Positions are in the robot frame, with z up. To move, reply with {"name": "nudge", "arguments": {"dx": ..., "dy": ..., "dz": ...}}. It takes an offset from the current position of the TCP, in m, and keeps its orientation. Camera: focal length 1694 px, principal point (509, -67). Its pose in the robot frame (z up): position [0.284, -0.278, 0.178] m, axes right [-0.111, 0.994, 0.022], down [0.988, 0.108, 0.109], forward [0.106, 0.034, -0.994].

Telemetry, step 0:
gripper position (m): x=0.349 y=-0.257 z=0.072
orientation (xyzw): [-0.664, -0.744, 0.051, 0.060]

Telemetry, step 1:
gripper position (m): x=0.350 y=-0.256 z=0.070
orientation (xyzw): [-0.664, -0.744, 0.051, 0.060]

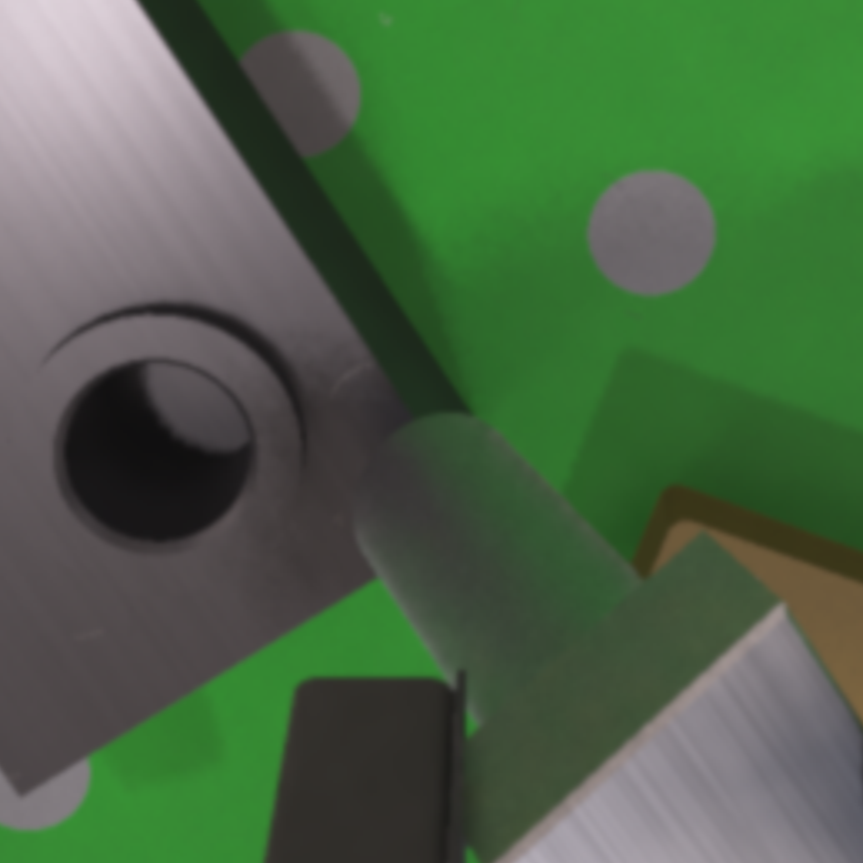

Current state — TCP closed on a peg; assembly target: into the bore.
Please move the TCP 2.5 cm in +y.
{"name": "nudge", "arguments": {"dx": 0.000, "dy": 0.025, "dz": 0.000}}

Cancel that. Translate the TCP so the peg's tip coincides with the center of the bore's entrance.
{"name": "nudge", "arguments": {"dx": 0.001, "dy": -0.026, "dz": -0.004}}

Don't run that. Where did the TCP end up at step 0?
x=0.349 y=-0.257 z=0.072
